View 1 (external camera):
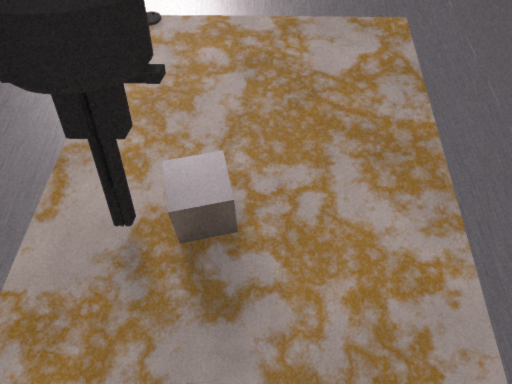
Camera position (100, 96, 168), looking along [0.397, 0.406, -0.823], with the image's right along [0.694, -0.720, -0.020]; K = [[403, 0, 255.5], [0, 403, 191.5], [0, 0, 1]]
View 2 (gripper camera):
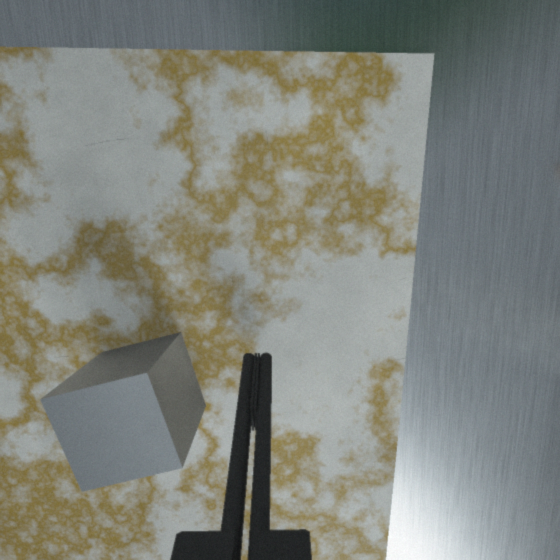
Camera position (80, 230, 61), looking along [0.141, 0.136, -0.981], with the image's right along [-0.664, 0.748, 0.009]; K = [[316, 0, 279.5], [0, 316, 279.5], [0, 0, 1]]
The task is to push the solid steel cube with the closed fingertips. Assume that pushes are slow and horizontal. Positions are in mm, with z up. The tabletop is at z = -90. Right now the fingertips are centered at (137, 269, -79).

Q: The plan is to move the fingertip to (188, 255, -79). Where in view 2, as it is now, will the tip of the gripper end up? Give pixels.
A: (169, 418)

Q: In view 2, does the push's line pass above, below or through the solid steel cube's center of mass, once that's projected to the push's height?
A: Below it

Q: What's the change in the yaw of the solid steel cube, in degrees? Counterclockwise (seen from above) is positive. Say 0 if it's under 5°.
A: -37
